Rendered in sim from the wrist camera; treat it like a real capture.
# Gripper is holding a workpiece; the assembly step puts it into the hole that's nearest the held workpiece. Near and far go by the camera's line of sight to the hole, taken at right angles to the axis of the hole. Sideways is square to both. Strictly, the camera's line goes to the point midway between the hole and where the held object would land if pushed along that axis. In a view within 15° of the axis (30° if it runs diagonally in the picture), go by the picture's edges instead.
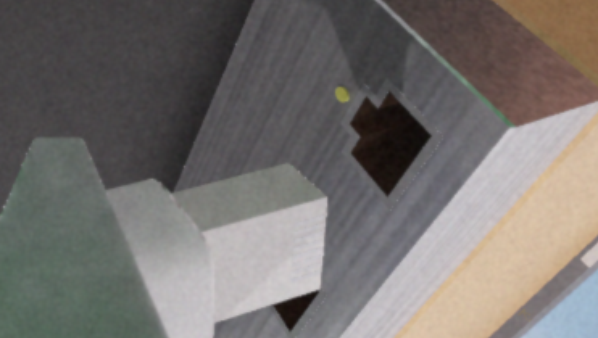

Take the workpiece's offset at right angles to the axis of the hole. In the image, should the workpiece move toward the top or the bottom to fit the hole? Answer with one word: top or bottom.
top
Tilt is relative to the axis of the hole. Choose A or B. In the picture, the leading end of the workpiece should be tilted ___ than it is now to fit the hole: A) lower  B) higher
B
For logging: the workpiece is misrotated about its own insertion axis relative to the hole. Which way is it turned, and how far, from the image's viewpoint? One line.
counterclockwise 22 degrees
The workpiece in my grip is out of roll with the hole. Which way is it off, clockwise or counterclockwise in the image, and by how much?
Counterclockwise, by 22°.
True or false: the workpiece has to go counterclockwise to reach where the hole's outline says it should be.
False.
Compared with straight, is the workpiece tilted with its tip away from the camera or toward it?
It's tilted with its tip toward the camera.
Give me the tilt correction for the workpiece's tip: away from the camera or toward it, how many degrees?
Away from the camera, 6°
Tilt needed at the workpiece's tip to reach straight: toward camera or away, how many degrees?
Away, 6°
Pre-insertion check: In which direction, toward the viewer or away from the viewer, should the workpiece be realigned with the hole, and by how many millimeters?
Away from the viewer, 2.5 mm
